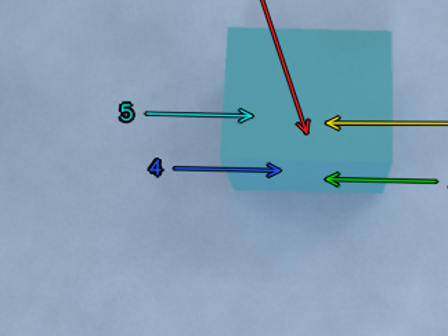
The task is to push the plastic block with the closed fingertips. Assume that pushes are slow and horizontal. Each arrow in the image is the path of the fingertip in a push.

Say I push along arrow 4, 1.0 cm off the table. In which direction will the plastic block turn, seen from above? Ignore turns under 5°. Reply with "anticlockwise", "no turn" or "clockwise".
anticlockwise
